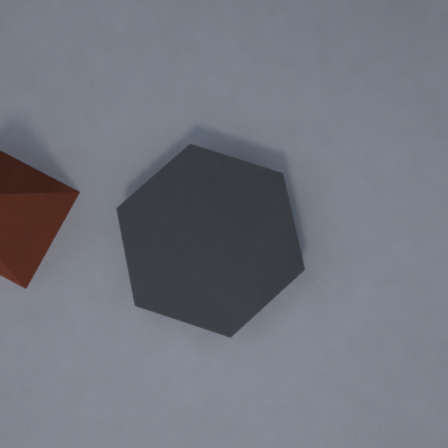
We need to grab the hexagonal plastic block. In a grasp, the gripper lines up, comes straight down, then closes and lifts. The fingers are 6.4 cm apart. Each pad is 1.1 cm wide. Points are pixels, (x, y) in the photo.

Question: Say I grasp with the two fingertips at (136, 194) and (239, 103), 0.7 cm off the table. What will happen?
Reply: A finger hits the hexagonal plastic block on the way in.
